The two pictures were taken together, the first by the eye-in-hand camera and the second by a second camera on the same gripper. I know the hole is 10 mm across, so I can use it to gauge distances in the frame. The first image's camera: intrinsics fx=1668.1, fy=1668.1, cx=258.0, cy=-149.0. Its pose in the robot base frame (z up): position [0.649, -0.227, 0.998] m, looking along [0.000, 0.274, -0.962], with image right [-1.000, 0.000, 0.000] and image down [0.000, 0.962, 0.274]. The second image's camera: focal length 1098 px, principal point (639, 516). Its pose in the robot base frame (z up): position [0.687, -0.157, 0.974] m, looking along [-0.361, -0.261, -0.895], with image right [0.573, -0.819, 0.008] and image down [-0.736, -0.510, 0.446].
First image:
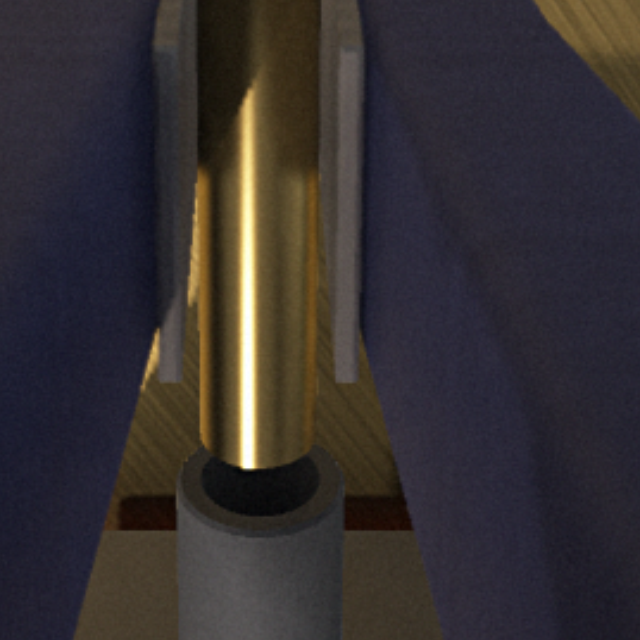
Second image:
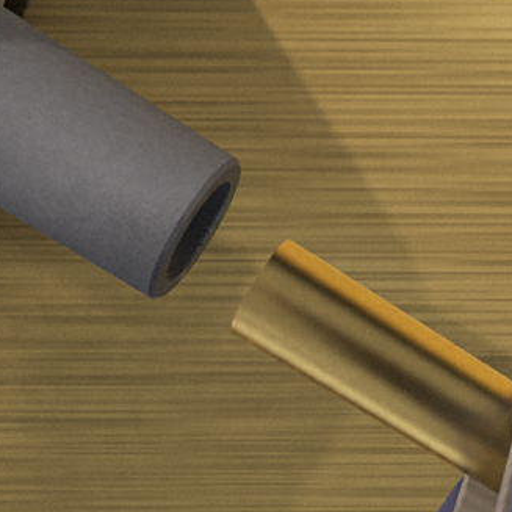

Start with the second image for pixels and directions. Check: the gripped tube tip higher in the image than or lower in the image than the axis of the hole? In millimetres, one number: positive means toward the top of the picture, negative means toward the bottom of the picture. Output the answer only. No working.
-1.2
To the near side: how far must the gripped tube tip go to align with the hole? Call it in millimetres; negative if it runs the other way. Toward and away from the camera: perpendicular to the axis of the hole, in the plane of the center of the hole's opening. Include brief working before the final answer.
The second image: tip at (260, 286), hole at (198, 231)
The first image: tip at (258, 431), hole at (260, 477)
Let g be the gap along the axis, d the offset away from the second image's camera, and s the offset downward in the second image
s ≈ 1.2 mm
In the second image it looks 6.2 mm out along the axis: 0.98 g + 0.18 d = 6.2
In the first image it looks 3.4 mm out along the axis: 0.8 g + 0.55 d - 0.22 s = 3.4
Solving: g = 7.0 mm, d = -3.5 mm
Final answer: -3.5
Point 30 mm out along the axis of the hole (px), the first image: (260, 149)
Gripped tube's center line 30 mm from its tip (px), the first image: (258, 86)
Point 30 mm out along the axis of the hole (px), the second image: (497, 418)
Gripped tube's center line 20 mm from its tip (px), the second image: (464, 412)
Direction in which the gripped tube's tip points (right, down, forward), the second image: [-0.82, -0.51, -0.26]
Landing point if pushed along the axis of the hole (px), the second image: (184, 239)
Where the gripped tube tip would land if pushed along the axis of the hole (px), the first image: (258, 505)
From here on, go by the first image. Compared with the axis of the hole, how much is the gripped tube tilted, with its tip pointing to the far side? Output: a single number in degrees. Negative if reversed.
0
